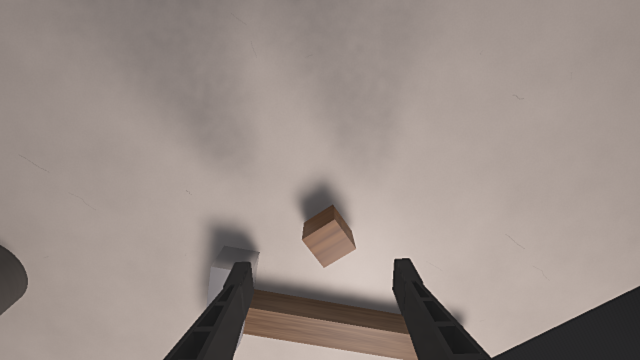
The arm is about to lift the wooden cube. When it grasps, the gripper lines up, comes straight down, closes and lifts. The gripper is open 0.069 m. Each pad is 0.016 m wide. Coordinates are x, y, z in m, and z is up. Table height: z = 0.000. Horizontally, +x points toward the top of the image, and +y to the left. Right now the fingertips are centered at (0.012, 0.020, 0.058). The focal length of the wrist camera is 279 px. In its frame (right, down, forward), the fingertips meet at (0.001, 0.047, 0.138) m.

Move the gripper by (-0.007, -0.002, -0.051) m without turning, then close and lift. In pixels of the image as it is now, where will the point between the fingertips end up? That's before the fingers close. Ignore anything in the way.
(325, 238)

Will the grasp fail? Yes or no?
No

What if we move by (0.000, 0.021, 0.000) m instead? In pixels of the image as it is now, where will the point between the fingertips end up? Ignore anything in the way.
(280, 276)

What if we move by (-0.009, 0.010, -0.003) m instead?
(303, 287)

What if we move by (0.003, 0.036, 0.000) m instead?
(249, 271)
